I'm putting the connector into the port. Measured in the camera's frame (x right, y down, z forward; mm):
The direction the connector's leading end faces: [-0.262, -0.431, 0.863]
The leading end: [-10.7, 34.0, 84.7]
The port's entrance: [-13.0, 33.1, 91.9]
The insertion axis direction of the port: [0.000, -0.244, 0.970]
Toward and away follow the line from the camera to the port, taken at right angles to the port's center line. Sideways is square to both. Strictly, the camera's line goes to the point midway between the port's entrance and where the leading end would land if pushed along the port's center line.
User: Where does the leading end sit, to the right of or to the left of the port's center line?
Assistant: Right

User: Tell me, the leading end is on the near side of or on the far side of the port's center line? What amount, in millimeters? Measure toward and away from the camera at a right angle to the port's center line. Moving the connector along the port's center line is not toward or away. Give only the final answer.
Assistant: Near side, 1.4 mm

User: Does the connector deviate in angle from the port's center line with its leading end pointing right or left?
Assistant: Left

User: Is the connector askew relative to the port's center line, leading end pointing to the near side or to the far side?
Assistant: Near side
